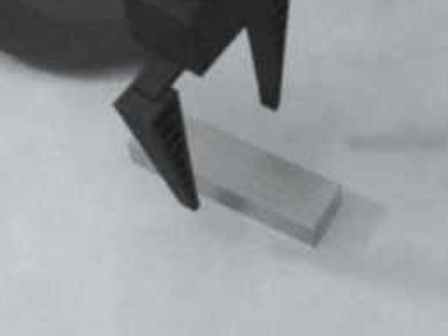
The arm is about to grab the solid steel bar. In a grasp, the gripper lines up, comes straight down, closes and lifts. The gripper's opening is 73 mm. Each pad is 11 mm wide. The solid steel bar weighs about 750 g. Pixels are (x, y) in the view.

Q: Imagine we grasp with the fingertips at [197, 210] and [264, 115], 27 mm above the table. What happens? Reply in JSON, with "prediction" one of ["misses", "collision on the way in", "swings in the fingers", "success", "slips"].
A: {"prediction": "misses"}
